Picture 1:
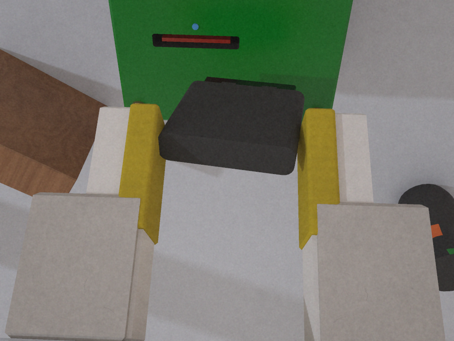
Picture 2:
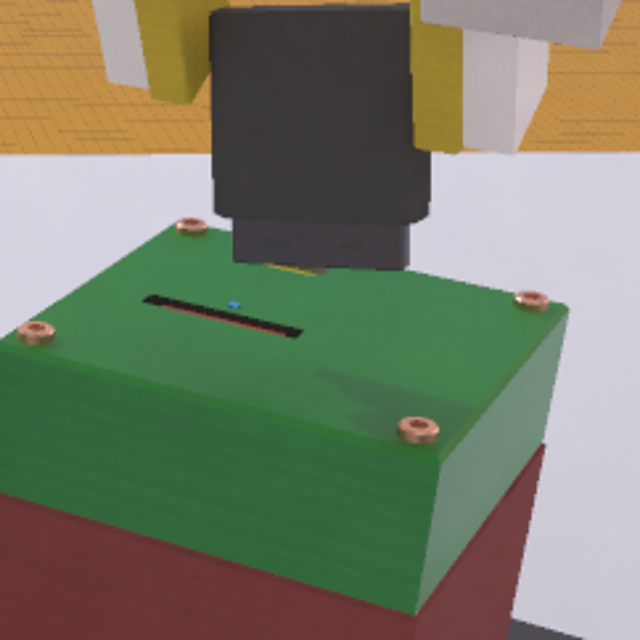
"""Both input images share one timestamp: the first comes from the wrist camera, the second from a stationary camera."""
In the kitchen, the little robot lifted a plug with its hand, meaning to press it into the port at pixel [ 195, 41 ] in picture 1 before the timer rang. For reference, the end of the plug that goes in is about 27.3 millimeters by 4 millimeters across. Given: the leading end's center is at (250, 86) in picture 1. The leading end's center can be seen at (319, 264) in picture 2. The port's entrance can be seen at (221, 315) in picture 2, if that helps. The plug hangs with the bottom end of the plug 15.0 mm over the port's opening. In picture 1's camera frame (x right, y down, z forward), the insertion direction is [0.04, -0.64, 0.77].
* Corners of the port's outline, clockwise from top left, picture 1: (151, 33), (239, 36), (239, 49), (153, 46)
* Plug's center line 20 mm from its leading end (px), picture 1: (238, 118)
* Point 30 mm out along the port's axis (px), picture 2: (240, 136)
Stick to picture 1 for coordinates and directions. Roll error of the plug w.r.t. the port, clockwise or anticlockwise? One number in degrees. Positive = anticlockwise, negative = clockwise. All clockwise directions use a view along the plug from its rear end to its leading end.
+1
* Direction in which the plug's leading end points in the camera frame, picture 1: [0.20, -0.56, 0.80]
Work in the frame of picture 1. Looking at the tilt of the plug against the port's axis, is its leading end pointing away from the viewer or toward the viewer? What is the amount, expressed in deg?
Away, 4°
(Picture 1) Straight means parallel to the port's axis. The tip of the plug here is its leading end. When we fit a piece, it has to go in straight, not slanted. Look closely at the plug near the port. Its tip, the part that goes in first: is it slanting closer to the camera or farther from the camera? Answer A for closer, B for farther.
B
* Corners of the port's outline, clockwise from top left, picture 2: (140, 301), (151, 293), (305, 330), (295, 339)
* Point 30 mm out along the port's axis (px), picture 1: (185, 89)
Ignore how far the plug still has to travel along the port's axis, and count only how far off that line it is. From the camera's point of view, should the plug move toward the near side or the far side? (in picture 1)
Toward the near side.
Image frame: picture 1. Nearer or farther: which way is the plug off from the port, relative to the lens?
Farther
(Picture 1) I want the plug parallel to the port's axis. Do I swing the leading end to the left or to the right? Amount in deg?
Left, 10°
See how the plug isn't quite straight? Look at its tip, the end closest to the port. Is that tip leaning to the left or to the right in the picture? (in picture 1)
Right
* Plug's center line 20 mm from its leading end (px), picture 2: (319, 131)
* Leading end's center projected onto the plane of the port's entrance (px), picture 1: (250, 63)
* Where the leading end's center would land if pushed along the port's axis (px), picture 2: (307, 354)
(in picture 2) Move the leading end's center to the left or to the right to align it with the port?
Left
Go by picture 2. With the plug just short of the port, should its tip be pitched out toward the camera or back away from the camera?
Back away from the camera
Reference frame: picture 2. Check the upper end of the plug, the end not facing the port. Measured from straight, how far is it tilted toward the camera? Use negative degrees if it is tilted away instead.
-7°
